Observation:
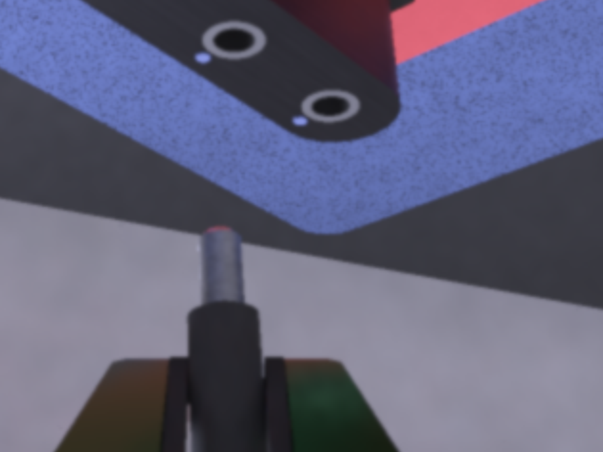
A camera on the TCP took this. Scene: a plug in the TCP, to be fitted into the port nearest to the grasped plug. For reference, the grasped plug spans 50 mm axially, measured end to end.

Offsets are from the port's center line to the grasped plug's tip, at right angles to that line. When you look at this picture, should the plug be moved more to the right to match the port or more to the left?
right
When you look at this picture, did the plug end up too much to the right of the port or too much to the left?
left
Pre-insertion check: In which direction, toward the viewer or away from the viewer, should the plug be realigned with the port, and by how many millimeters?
Toward the viewer, 3 mm
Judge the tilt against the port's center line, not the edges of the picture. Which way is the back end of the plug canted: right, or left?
It's canted right.
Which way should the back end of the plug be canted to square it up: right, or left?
It should be canted left.
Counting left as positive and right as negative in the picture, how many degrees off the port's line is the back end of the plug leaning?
-3°
